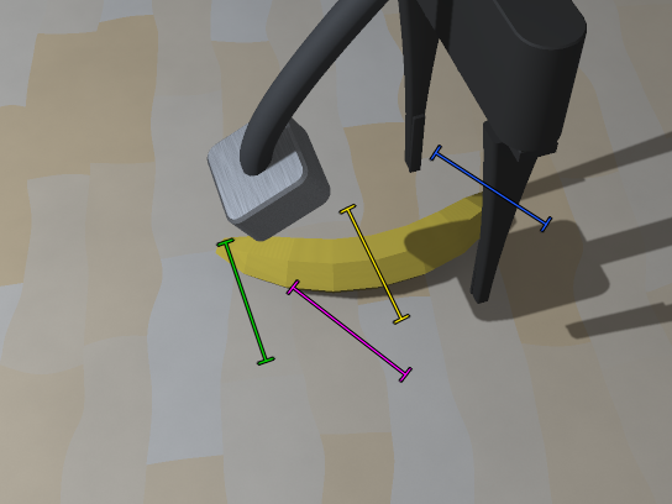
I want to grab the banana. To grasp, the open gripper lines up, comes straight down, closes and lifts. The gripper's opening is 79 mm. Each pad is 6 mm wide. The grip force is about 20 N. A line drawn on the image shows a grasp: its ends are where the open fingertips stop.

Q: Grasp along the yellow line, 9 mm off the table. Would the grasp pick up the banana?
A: Yes.
